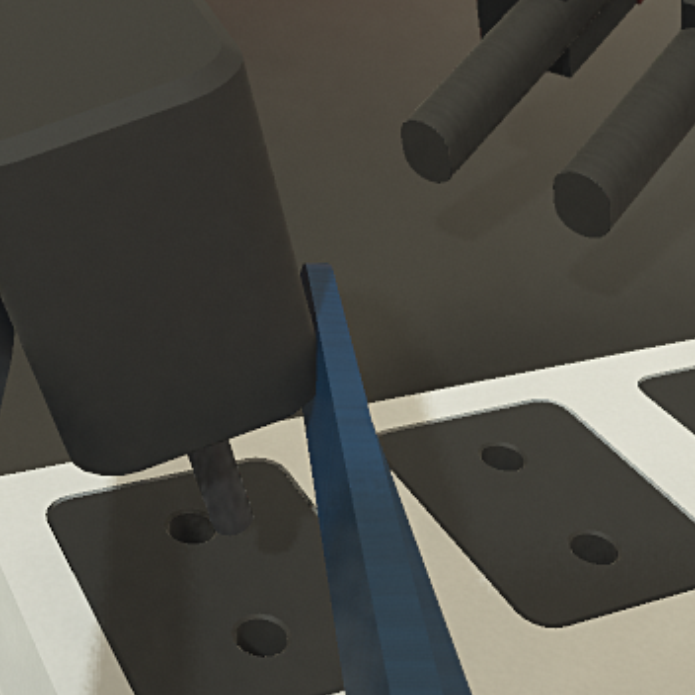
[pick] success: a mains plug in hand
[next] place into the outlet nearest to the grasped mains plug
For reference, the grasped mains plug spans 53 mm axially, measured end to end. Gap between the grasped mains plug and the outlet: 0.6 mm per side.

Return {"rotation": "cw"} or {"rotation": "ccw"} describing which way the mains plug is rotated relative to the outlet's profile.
{"rotation": "cw"}

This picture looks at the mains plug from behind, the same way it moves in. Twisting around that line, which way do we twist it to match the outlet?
Counterclockwise.

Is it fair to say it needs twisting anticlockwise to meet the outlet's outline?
Yes

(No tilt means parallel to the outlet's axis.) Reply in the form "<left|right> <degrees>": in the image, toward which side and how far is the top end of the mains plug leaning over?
left 18

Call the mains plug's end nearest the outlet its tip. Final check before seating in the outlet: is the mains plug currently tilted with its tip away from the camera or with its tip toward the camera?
It is tilted with its tip 6° away from the camera.

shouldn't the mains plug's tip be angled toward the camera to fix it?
yes

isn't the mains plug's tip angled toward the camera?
no

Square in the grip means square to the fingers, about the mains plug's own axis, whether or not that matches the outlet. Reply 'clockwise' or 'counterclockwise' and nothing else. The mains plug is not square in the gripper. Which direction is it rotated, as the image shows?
counterclockwise

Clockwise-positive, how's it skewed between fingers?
-13°

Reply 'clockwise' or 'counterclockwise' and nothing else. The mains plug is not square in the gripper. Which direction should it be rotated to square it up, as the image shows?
clockwise

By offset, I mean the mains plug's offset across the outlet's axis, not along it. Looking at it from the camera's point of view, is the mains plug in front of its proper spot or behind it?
behind

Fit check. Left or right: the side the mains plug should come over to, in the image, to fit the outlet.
Right
